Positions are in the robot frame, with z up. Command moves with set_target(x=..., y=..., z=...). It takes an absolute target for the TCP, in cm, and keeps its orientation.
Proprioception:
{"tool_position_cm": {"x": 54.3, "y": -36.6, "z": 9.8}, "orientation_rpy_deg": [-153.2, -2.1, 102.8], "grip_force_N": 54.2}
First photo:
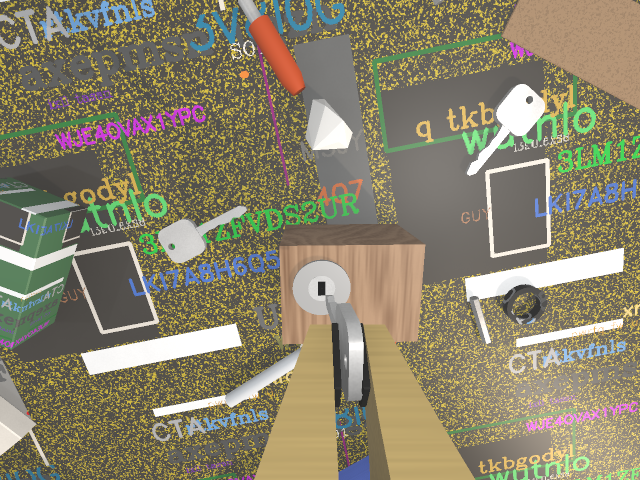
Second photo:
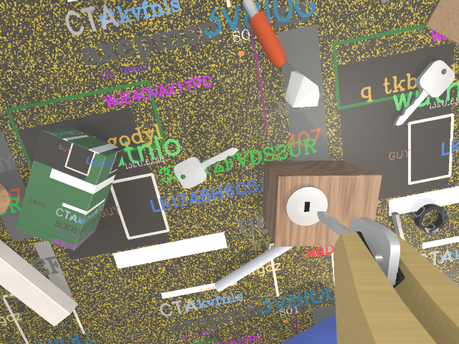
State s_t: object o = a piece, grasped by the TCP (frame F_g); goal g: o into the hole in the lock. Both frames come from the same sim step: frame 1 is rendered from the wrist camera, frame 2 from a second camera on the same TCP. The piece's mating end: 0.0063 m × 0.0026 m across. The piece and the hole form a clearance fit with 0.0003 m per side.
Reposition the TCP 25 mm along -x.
set_target(x=51.8, y=-36.6, z=9.8)
